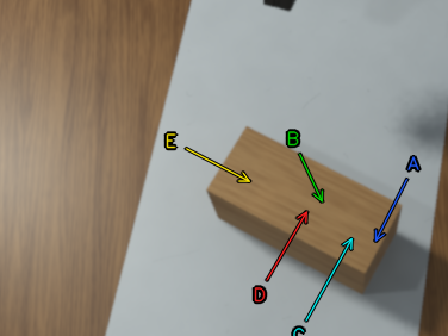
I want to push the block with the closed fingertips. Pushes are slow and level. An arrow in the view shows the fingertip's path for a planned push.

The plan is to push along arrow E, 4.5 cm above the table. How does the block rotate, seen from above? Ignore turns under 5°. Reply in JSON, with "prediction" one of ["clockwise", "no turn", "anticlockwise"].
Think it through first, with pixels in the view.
The push goes from (186, 148) to (249, 181).
In the view, it goes mostly right.
The center of mass is at (305, 212).
The push's line passes through the center of mass.
Pushing right, through the center of mass, slides it with almost no turn.
Answer: {"prediction": "no turn"}
